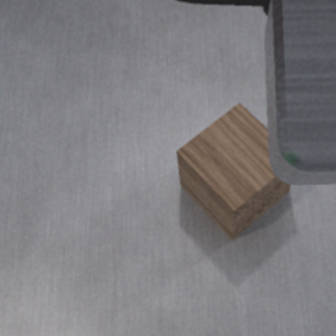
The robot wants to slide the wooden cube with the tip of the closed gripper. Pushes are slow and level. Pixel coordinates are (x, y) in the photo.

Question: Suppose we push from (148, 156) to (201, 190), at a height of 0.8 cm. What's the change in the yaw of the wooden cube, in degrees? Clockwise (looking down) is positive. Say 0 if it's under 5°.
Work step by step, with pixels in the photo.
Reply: In the photo, it goes mostly right.
The center of mass is at (235, 172). Projected to the push's height, it's at (235, 183).
The push's line passes below the center of mass.
Pushing right, below the center of mass, turns it counterclockwise.
Answer: -29
